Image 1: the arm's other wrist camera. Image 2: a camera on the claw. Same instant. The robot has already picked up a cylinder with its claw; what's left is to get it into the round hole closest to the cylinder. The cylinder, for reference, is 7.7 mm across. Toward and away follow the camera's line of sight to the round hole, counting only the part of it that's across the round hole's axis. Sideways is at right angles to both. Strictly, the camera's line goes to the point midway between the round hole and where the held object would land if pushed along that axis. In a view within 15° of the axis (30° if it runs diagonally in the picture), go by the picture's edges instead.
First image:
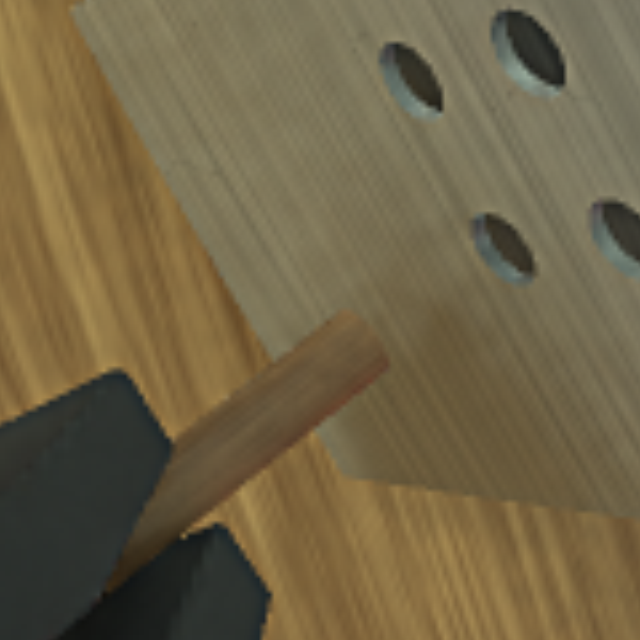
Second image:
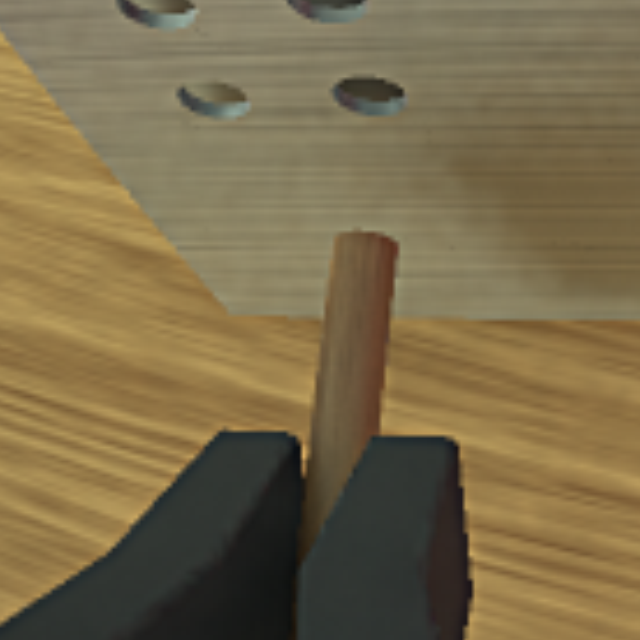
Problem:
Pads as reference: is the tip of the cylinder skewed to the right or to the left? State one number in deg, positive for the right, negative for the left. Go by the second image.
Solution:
0
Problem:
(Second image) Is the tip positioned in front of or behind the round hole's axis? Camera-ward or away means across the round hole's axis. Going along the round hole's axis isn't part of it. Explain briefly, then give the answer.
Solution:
The second image: tip at [365, 244], round hole at [370, 96]
The first image: tip at [362, 341], round hole at [502, 249]
Let g be the gap along the axis, d the offset away from the second image's camera, and s the offset to the right in the second image
s ≈ 1.9 mm
In the second image it looks 16.8 mm out along the axis: 0.87 g + 0.5 d = 16.8
In the first image it looks -1.6 mm across the axis (down is positive): -0.59 d + 0.81 s = -1.6
Solving: g = 16.3 mm, d = 5.3 mm
Final answer: behind
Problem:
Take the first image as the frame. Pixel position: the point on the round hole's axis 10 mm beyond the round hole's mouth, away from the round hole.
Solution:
[434, 303]
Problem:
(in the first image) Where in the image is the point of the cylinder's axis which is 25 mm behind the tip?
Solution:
[173, 489]
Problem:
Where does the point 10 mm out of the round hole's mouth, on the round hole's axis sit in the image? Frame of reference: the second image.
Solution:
[359, 172]
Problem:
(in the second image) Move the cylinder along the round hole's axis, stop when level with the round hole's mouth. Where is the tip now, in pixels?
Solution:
[382, 119]
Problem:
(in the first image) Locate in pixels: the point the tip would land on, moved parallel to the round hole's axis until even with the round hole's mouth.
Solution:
[474, 253]
